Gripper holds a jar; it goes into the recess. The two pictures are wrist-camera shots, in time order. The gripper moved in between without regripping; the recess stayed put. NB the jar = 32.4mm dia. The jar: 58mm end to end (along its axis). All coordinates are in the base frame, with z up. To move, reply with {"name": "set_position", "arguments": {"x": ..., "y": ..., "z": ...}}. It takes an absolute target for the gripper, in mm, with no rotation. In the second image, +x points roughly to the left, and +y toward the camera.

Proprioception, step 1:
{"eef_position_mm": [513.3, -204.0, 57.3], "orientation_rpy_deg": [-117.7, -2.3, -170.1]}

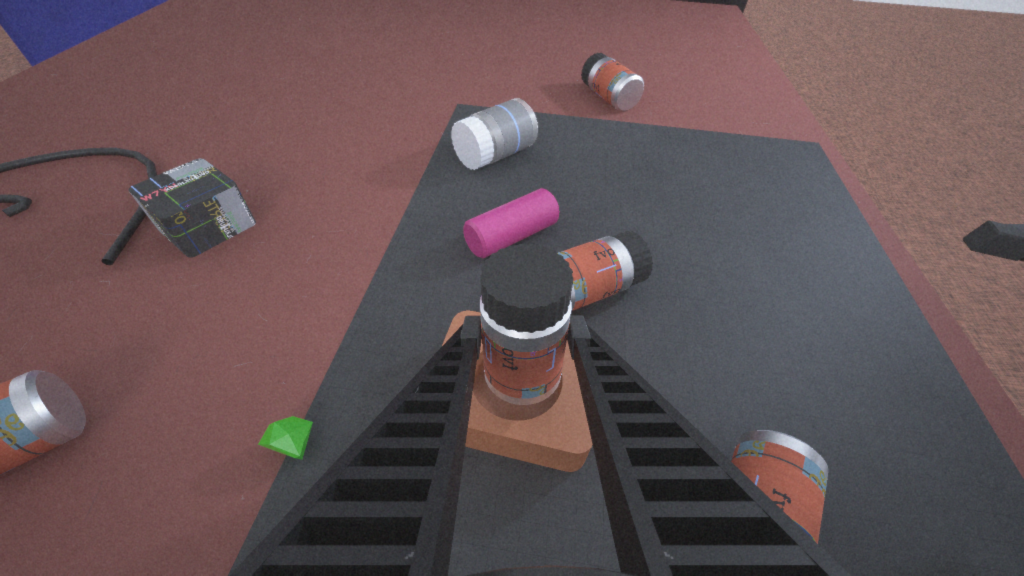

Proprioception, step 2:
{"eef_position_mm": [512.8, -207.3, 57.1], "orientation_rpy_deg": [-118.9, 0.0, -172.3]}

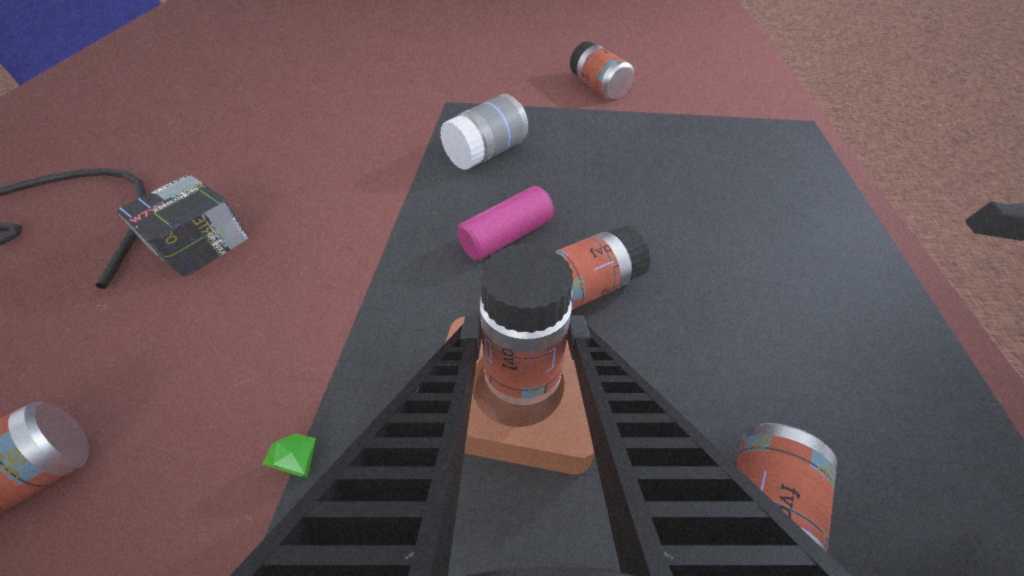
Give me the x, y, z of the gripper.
[512.8, -207.3, 57.1]
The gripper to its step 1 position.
{"name": "set_position", "arguments": {"x": 513.3, "y": -204.0, "z": 57.3}}
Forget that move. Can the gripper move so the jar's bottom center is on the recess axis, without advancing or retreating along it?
{"name": "set_position", "arguments": {"x": 514.7, "y": -207.1, "z": 57.1}}
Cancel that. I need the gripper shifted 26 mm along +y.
{"name": "set_position", "arguments": {"x": 512.8, "y": -181.3, "z": 57.1}}
